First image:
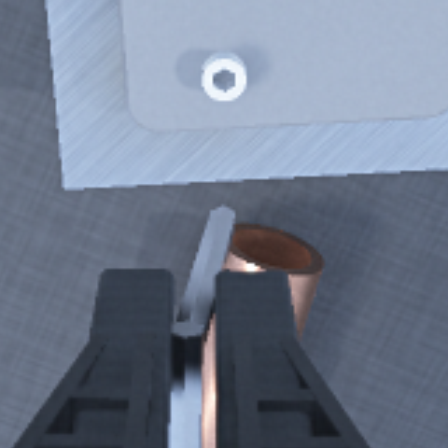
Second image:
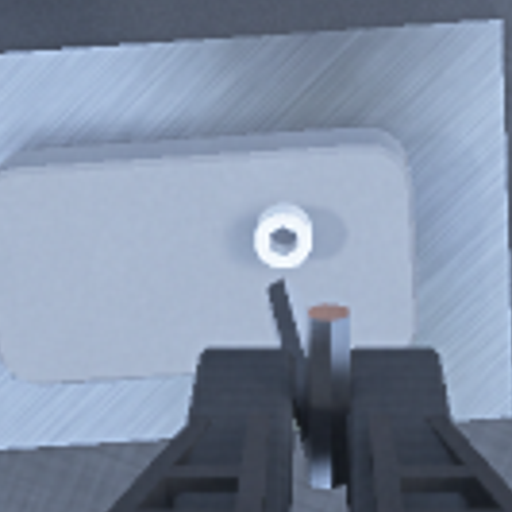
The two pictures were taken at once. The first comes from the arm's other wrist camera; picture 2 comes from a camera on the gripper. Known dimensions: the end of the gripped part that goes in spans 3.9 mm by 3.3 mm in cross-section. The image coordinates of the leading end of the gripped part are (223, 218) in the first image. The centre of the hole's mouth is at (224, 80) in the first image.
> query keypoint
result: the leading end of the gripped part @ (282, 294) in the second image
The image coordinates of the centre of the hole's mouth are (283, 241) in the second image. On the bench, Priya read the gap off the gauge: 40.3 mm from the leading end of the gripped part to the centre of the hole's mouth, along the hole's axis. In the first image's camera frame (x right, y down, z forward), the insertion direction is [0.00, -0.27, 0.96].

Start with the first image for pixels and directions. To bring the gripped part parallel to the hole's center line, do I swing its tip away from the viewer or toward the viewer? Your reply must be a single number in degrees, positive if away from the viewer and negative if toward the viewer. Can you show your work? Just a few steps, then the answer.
Tip at (223, 218)
30 mm back along its center line: (195, 317)
If it were straight, that would be at (228, 328)
The difference has a component of 11.5 px toward the viewer
At about 8.26 px/mm, that's 11.5 / 8.26 = 1.4 mm
Its back end leans asin(1.4 / 30) = 3° that way, so its tip points away from the viewer
Final answer: -3

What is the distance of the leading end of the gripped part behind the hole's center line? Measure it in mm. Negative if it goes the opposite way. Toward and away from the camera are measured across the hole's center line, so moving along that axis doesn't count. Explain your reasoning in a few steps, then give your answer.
The first image: tip at (223, 218), hole at (224, 80)
The second image: tip at (282, 294), hole at (283, 241)
Let g be the gap along the axis, d the offset away from the first image's camera, and s the offset to the right in the first image
s ≈ -1.3 mm
In the first image it looks 18.3 mm out along the axis: 0.29 g + 0.96 d + 0.01 s = 18.3
In the second image it looks 5.4 mm out along the axis: 0.3 g - 0.94 d + 0.13 s = 5.4
Solving: g = 40.2 mm, d = 6.9 mm
Final answer: 6.9

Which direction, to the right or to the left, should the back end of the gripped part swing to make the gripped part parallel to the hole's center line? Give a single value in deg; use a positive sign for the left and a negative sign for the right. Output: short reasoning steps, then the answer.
Tip at (223, 218)
30 mm back along its center line: (195, 317)
If it were straight, that would be at (228, 328)
The difference has a component of 32.9 px to the left
At about 9.15 px/mm, that's 32.9 / 9.15 = 3.6 mm
Its back end leans asin(3.6 / 30) = 7° that way, so its tip points to the right
Final answer: -7

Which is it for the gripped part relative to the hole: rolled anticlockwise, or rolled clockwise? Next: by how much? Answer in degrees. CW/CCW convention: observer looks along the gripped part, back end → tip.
Hard to tell from this view: somewhere between 14° clockwise and 15° anticlockwise. A closer look or another angle would help.

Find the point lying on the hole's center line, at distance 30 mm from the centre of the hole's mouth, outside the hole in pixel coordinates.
(228, 142)

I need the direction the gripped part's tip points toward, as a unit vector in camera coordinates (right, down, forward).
[0.13, -0.23, 0.96]

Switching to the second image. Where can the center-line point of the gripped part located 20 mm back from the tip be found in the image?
(304, 374)

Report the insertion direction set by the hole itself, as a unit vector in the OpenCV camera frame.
[0.00, -0.32, 0.95]

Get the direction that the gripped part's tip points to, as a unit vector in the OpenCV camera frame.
[-0.12, -0.35, 0.93]

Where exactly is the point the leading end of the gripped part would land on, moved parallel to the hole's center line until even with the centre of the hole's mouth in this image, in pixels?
(289, 188)

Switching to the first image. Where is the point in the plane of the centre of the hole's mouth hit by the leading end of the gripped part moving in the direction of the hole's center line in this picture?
(218, 120)

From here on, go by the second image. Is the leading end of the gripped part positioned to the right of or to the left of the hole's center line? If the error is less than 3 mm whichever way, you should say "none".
none

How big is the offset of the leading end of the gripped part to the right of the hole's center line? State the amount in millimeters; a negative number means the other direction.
0.3
